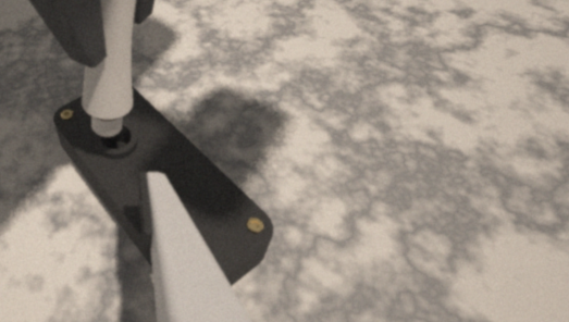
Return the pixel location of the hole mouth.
x=115, y=136

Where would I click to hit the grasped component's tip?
x=106, y=126

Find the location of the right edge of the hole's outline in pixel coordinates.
x=131, y=133

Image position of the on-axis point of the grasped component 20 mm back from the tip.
x=107, y=73

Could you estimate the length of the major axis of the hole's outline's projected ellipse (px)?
32

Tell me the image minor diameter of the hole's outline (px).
25

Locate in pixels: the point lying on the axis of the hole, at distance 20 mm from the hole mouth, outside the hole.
x=109, y=94

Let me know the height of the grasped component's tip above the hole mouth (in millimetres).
10

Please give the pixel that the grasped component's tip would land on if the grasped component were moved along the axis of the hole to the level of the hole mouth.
x=110, y=146

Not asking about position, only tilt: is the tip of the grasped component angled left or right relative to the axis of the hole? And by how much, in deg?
8° left

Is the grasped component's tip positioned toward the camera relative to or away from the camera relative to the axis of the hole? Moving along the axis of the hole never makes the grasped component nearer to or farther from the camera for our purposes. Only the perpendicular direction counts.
Toward

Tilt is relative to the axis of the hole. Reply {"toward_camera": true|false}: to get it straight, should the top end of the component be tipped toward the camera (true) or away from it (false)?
{"toward_camera": true}

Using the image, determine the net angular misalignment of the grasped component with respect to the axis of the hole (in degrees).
10
